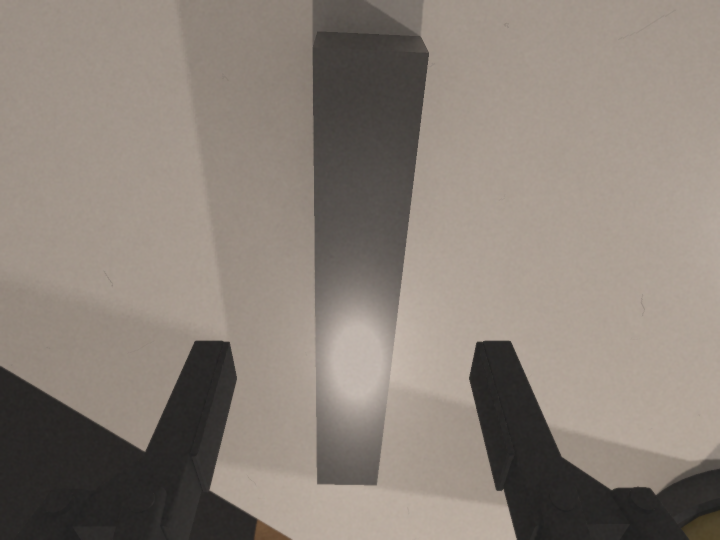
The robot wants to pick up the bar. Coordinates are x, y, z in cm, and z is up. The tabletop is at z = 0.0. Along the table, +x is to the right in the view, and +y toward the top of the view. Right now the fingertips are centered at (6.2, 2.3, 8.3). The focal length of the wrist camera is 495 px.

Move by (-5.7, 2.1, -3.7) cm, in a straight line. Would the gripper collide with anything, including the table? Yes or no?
No

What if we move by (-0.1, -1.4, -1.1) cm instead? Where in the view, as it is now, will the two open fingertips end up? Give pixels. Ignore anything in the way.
(244, 363) and (454, 363)

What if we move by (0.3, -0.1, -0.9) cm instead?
(251, 340) and (476, 340)

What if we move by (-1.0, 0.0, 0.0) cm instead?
(195, 360) and (434, 360)

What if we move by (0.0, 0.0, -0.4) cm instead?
(236, 348) and (469, 348)
